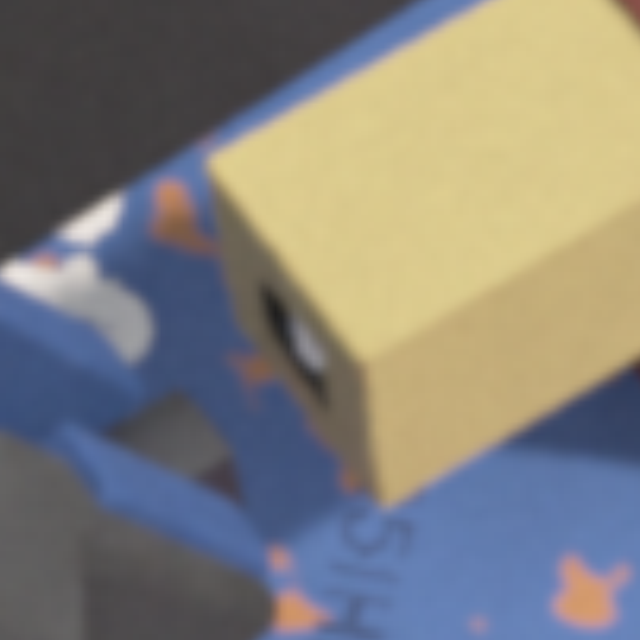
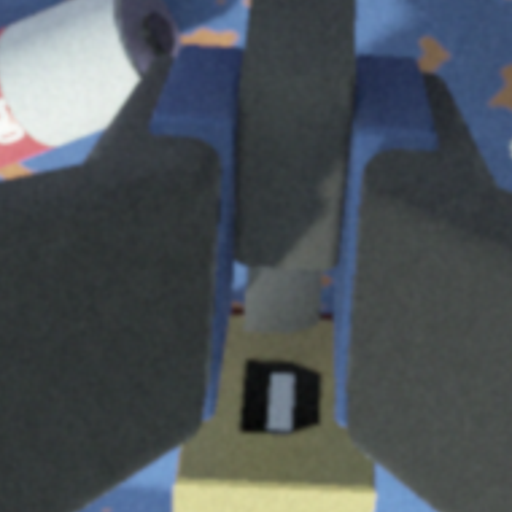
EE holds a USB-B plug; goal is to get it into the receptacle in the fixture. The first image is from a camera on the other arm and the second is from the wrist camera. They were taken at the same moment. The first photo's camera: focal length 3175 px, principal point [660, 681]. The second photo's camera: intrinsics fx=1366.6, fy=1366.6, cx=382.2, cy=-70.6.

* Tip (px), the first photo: [213, 443]
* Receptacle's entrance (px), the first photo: [293, 341]
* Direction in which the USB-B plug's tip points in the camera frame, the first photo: [0.81, -0.52, 0.26]
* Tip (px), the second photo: [283, 302]
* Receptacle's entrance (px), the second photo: [281, 396]
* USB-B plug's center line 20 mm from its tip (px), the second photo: [292, 162]
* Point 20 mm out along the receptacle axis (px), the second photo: [290, 265]
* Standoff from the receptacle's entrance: 0.008 m
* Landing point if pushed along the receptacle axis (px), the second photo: [280, 349]
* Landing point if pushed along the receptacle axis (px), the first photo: [304, 389]

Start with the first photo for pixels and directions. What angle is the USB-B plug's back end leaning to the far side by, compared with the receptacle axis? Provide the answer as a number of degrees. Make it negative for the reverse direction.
0

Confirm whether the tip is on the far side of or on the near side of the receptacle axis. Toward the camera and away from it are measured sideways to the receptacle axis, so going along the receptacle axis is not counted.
Far side

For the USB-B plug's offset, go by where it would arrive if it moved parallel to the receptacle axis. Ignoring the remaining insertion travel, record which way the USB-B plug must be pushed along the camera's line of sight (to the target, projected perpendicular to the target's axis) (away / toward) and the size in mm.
Toward, 5 mm

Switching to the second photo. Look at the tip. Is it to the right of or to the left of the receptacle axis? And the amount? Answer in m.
0.000 m
